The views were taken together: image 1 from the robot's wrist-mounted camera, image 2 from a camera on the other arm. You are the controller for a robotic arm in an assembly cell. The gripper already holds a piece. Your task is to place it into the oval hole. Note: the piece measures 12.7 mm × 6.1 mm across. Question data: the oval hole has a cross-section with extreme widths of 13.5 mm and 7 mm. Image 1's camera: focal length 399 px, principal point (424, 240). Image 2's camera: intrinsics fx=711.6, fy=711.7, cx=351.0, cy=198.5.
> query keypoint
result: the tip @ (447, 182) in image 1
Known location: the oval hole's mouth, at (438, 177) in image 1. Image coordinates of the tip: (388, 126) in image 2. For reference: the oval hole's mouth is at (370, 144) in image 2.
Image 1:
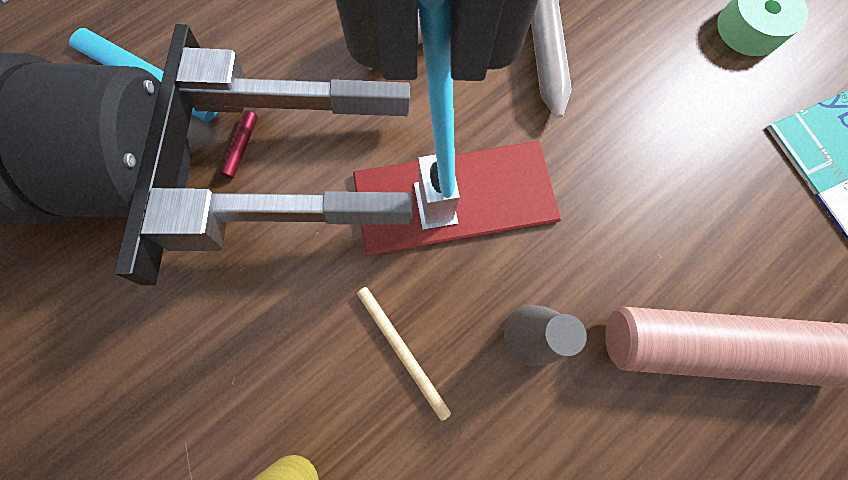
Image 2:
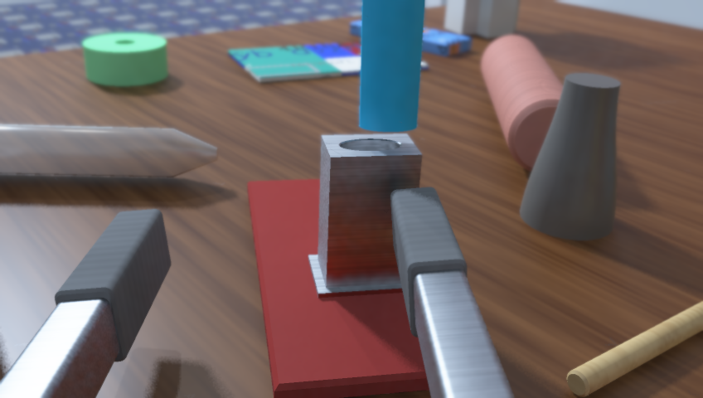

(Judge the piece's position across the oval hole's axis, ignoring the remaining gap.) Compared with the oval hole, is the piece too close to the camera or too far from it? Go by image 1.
Too close
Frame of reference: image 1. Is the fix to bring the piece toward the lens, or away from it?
Away from the lens, 3 mm.
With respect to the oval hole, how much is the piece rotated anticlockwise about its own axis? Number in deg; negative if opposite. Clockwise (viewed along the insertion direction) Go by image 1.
-11
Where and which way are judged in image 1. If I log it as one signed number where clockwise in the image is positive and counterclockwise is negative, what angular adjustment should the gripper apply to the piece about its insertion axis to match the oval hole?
-11°
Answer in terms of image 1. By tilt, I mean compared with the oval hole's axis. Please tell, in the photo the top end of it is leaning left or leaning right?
left
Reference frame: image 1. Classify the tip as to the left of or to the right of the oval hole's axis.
right
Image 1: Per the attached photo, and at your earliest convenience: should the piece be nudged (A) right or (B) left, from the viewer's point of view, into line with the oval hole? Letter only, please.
B
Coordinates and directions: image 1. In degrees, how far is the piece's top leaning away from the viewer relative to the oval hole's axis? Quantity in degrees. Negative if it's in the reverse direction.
1
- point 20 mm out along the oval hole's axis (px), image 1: (441, 155)
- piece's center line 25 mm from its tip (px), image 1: (445, 152)
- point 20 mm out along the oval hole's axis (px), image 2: (376, 53)
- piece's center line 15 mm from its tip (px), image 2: (391, 60)
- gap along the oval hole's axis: 3 mm
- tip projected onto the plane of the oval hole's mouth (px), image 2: (387, 140)
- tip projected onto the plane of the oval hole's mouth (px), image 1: (446, 185)
